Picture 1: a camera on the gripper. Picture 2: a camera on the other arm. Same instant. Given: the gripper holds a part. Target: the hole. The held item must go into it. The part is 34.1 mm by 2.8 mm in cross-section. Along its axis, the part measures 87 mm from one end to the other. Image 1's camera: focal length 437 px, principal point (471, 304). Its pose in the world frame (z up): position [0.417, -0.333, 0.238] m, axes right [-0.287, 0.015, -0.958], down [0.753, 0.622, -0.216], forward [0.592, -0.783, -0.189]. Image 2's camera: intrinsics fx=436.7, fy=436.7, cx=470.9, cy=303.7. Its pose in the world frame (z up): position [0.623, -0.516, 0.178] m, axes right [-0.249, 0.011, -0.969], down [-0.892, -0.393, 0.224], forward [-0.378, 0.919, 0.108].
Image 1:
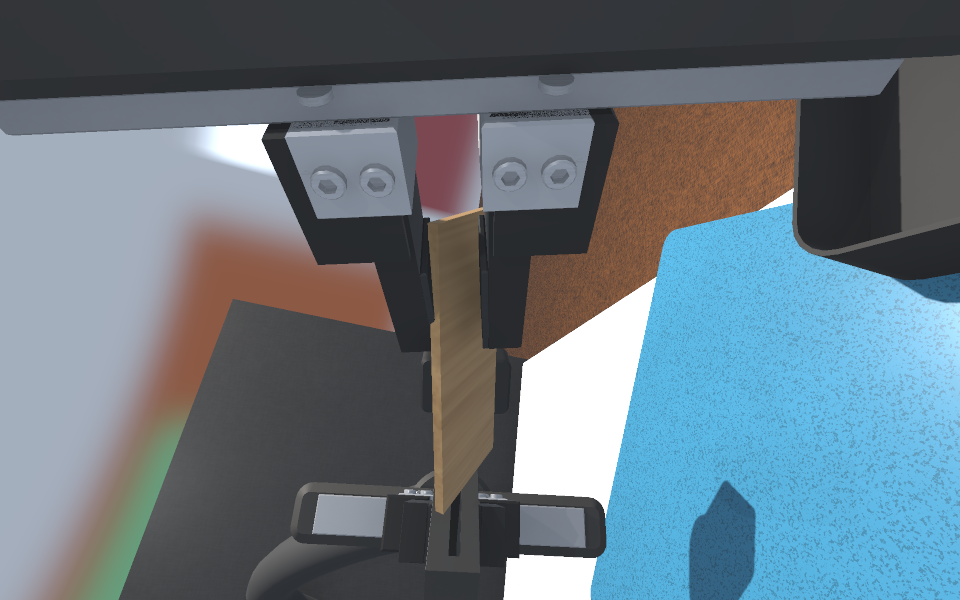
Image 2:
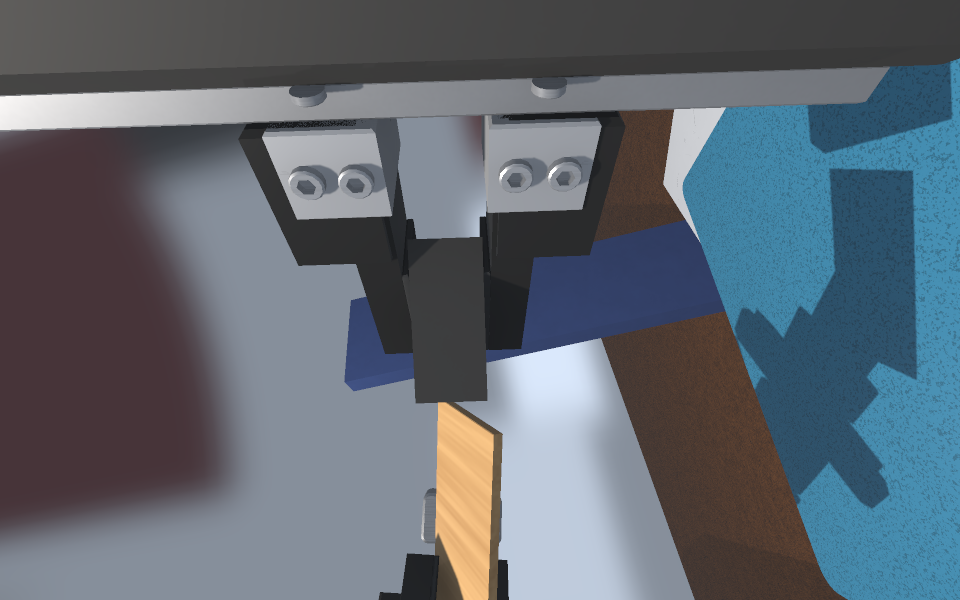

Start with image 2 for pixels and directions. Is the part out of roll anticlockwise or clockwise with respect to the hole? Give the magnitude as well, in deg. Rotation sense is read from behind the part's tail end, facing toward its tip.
Clockwise, 28°
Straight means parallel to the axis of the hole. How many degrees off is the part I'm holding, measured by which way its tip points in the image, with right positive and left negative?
4°
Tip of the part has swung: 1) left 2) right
2
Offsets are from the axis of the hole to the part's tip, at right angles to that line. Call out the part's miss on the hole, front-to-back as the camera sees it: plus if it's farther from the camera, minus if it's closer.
-1.0 mm
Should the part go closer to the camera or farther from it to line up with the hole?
Farther
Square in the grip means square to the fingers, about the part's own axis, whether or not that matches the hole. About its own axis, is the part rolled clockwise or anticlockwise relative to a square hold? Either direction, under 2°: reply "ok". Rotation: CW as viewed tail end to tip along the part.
Clockwise
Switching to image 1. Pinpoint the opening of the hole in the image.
(456, 509)
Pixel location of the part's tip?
(466, 476)
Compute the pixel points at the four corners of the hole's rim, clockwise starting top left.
(452, 472), (462, 472), (460, 556), (448, 555)
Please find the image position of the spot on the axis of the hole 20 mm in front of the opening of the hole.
(459, 462)
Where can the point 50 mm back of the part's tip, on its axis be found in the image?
(467, 339)
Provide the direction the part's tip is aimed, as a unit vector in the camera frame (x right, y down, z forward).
[-0.01, 0.93, 0.36]
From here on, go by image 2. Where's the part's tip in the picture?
(466, 413)
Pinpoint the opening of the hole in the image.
(456, 367)
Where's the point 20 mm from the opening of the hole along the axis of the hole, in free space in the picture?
(458, 433)
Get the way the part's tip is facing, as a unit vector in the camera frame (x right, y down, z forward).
[0.03, -0.99, -0.10]
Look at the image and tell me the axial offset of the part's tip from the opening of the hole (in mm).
13.6 mm
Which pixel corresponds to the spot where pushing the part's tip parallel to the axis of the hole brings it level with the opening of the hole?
(465, 368)
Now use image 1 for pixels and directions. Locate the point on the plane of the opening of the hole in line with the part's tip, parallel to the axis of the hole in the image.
(464, 508)
